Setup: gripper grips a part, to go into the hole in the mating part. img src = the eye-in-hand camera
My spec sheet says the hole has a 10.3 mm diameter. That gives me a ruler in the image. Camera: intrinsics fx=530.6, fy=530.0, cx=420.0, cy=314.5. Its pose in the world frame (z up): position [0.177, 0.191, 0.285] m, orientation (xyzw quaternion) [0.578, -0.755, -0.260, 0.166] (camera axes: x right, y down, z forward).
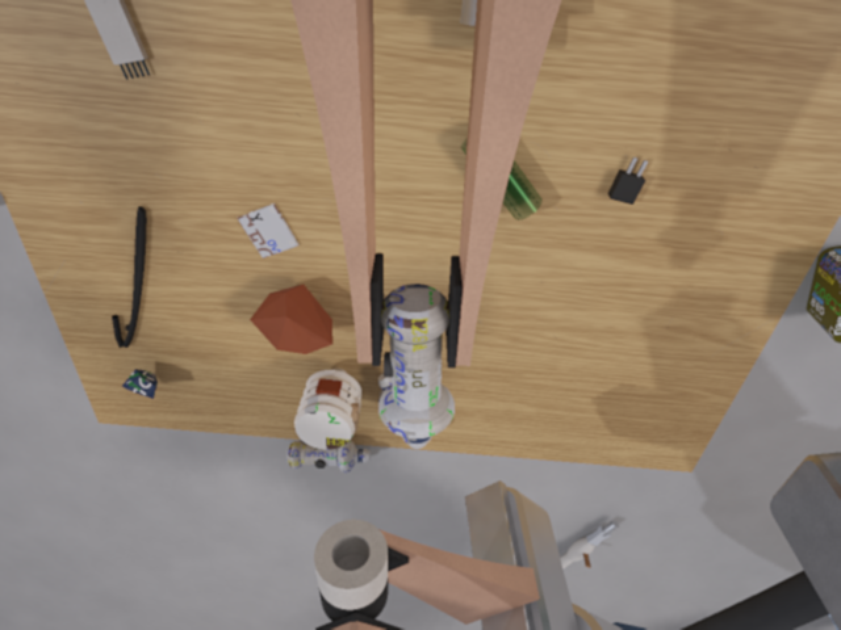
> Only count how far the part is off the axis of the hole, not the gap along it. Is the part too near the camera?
No
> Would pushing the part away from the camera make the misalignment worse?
Yes
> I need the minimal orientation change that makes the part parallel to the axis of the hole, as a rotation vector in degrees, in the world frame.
[0, 0, -2]
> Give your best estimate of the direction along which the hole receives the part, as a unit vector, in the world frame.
[-0.95, 0.31, -0.01]
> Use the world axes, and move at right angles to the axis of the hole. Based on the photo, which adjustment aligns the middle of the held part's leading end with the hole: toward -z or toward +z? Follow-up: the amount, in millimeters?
+z, 32.0 mm
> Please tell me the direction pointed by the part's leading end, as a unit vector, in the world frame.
[-0.96, 0.27, -0.01]
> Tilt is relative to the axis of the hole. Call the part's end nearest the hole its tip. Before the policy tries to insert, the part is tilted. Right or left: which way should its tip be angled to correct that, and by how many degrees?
Left, 2 degrees
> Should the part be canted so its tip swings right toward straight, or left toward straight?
Left
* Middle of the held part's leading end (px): x=417, y=441
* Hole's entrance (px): x=351, y=552
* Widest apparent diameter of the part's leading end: 19 px
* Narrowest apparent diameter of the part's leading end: 15 px
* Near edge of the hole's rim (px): x=350, y=571
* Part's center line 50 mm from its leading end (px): x=415, y=309
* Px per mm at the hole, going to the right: 3.7
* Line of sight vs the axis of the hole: 30°
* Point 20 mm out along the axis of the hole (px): x=347, y=509
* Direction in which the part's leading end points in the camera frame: [0.01, 0.80, 0.60]
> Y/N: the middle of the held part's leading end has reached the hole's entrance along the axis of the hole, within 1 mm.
No
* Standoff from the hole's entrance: 8.6 mm
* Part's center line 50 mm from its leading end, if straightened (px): x=422, y=310
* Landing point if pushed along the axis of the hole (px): x=416, y=459
